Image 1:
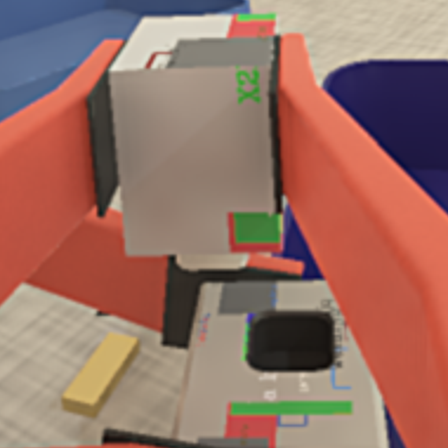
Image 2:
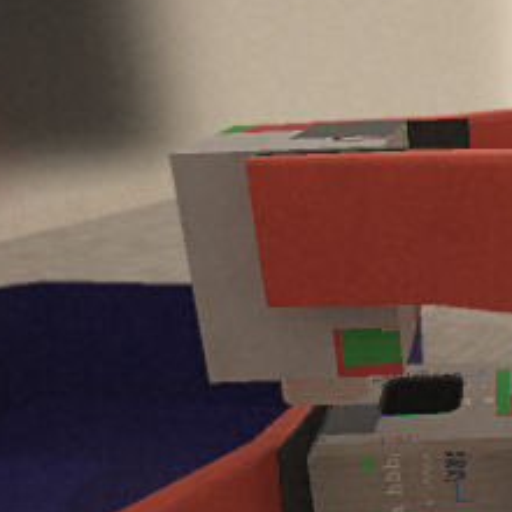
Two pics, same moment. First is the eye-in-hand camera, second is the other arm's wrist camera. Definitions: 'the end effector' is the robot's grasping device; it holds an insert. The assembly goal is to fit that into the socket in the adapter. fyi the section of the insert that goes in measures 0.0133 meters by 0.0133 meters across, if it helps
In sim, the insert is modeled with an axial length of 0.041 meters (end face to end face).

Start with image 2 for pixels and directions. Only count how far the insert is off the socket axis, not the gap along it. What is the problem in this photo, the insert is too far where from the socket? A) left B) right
A

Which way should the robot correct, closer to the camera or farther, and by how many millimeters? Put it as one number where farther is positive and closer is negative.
+11.4 mm

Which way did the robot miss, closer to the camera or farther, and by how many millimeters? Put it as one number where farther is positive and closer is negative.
-11.4 mm

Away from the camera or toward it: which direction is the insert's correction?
Away from the camera.
